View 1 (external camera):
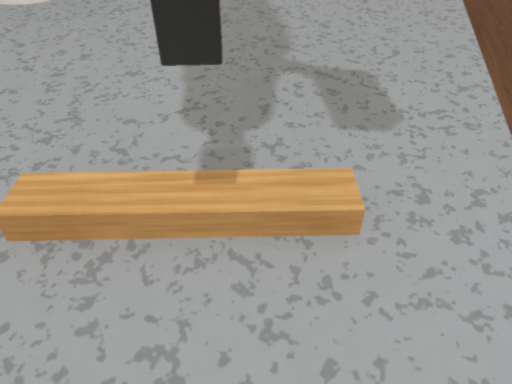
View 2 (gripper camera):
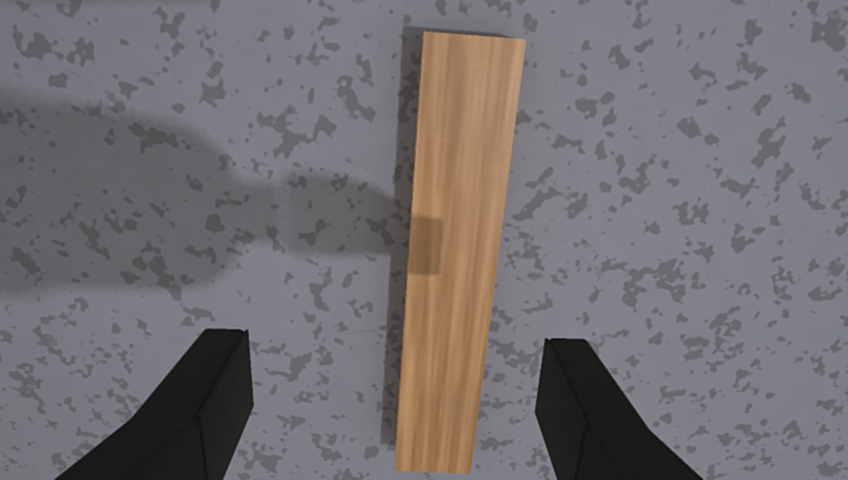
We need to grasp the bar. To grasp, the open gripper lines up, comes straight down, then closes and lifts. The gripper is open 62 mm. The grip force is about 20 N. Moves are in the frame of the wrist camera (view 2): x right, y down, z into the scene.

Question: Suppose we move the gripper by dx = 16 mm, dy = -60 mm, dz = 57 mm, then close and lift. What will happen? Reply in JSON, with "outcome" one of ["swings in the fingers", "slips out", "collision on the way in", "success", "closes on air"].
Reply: {"outcome": "success"}

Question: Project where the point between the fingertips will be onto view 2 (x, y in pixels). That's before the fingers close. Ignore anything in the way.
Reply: (456, 139)
